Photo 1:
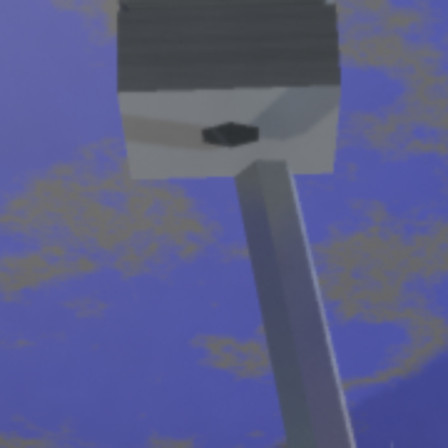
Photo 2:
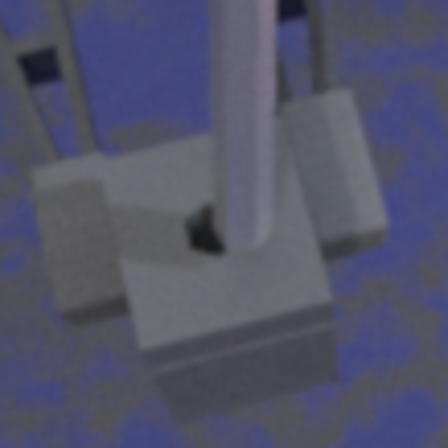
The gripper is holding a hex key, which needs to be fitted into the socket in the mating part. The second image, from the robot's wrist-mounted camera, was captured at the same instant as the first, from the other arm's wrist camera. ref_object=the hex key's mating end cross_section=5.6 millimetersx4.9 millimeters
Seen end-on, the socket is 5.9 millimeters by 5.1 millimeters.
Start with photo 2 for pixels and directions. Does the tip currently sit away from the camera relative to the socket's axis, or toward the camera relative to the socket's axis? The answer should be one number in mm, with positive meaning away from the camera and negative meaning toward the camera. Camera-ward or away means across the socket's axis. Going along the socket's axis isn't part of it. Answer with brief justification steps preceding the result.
Photo 2: tip at [242, 230], socket at [212, 229]
Photo 1: tip at [263, 174], socket at [230, 135]
Let g be the gap along the axis, d the offset away from photo 2's camera, and s the offset to the right in photo 2
s ≈ 2.8 mm
In photo 2 it looks -0.9 mm out along the axis: 0.32 g + 0.95 d - 0.02 s = -0.9
In photo 1 it looks 3.6 mm out along the axis: 0.92 g - 0.39 d = 3.6
Solving: g = 3.1 mm, d = -1.9 mm
=> -1.9

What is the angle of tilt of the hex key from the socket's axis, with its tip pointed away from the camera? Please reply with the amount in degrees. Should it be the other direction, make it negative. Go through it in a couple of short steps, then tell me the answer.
If it were straight, the hex key would be seen about 18° from end-on
It's seen about 34° from end-on
Its rear end leans 34 - 18 = 16° away from the camera, so its tip points toward the camera
=> -16

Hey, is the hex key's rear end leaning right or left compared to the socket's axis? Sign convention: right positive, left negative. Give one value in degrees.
8
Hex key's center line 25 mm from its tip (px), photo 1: [317, 425]
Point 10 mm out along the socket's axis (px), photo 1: [234, 242]
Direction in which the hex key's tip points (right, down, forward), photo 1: [-0.16, -0.68, 0.72]
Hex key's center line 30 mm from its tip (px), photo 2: [242, 28]
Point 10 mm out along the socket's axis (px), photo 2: [203, 196]
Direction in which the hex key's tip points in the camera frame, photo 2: [0.00, 0.66, 0.76]
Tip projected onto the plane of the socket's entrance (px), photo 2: [245, 240]
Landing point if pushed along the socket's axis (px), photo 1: [262, 142]
